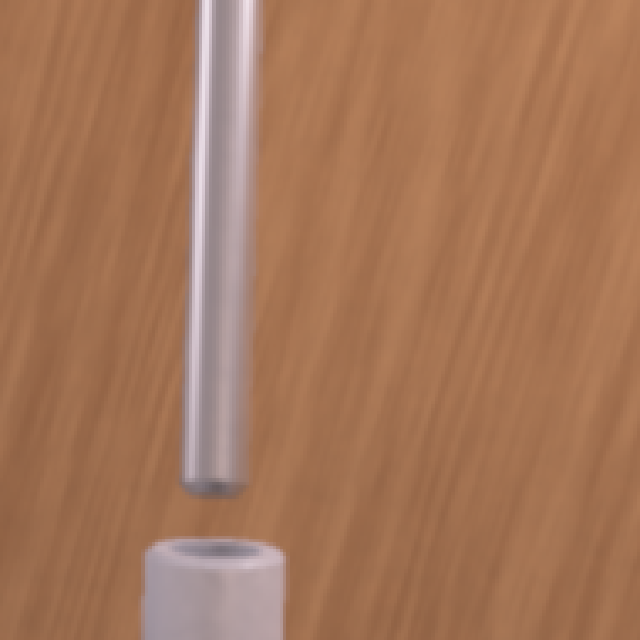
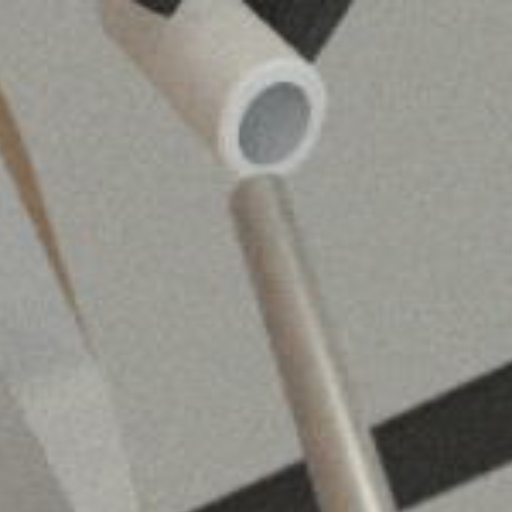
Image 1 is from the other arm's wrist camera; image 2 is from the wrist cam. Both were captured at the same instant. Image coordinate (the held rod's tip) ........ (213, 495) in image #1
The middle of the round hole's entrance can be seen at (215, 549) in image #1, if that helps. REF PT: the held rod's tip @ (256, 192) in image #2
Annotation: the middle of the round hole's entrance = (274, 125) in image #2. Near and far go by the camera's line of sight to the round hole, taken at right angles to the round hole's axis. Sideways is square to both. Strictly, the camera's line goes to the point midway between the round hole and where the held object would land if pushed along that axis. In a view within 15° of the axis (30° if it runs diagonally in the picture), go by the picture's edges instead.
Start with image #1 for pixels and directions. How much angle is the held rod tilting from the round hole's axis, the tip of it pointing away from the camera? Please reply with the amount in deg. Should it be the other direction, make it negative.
-16
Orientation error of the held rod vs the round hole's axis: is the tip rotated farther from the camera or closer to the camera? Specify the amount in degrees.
16° closer
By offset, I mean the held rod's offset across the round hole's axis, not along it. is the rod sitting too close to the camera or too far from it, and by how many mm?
too far from the camera, 4.0 mm
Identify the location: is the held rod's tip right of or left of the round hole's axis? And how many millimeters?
0.3 mm left
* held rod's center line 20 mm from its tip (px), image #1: (223, 196)
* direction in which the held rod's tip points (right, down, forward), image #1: [-0.03, 0.98, -0.19]
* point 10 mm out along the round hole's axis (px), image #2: (337, 189)
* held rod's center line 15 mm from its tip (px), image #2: (304, 344)
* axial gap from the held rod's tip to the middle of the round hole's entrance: 2.8 mm
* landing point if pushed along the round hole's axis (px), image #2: (240, 174)
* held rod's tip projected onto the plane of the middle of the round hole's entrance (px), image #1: (212, 538)
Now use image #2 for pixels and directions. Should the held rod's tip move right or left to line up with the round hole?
right
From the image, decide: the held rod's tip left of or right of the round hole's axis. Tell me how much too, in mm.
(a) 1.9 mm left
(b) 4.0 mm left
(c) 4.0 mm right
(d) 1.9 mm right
b
